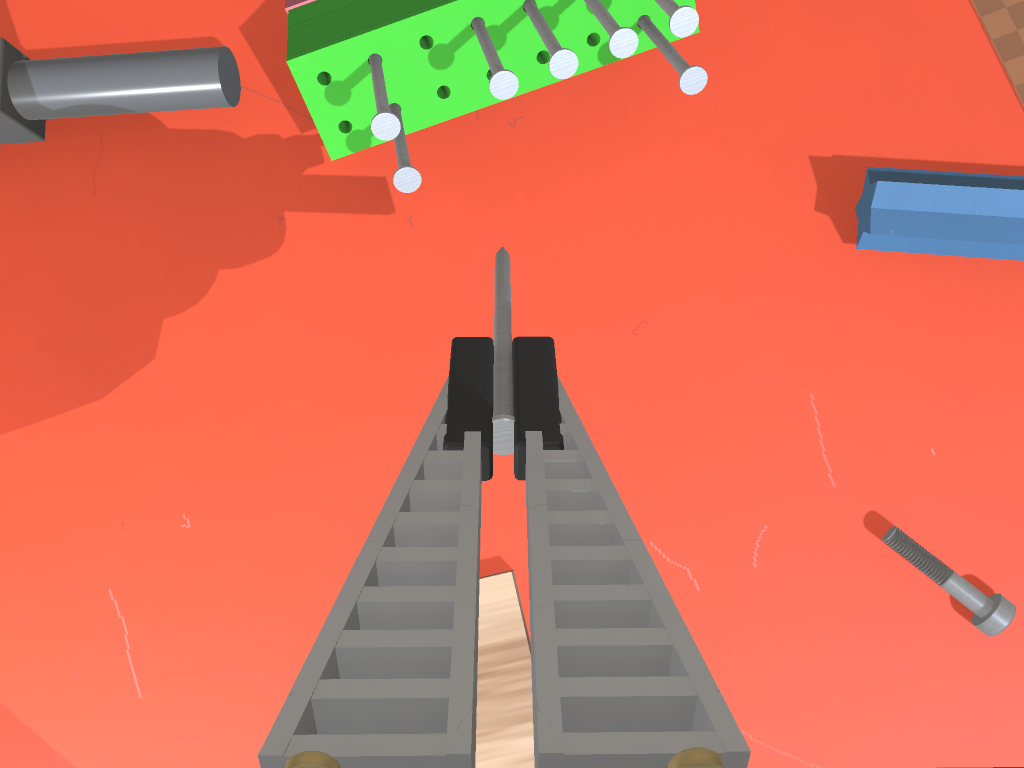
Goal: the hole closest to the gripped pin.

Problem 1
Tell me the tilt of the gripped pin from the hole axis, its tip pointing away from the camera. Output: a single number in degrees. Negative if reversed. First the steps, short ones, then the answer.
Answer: Tip at (502, 247)
50 mm back along its center line: (503, 376)
If it were straight, that would be at (549, 397)
The difference has a component of 29.4 px closer to the camera
At about 4.46 px/mm, that's 29.4 / 4.46 = 6.6 mm
Its rear end leans asin(6.6 / 50) = 8° that way, so its tip points farther from the camera
Answer: 8

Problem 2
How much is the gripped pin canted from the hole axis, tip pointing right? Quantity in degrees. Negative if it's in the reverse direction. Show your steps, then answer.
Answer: Tip at (502, 247)
50 mm back along its center line: (503, 376)
If it were straight, that would be at (549, 397)
The difference has a component of 38.4 px left
At about 5.89 px/mm, that's 38.4 / 5.89 = 6.5 mm
Its rear end leans asin(6.5 / 50) = 7° that way, so its tip points right
Answer: 7
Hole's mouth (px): (443, 92)
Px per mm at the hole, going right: 3.5
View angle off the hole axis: 23°
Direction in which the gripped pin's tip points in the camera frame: [-0.01, -0.56, 0.83]
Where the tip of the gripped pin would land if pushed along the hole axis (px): (452, 89)
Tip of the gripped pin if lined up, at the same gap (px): (490, 251)
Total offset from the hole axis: 2.7 mm
